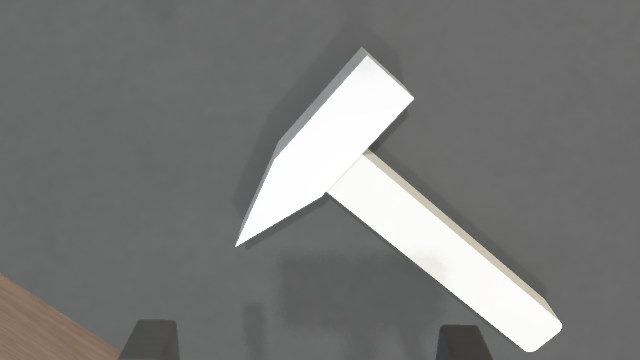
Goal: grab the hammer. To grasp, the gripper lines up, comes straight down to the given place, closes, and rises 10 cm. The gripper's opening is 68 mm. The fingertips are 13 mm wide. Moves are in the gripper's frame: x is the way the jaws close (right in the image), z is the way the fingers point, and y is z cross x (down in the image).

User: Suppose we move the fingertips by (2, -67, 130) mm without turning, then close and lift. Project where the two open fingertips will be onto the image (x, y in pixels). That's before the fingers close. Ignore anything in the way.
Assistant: (242, 29) and (394, 33)

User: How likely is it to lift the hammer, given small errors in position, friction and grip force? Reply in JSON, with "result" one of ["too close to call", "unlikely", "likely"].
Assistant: {"result": "unlikely"}
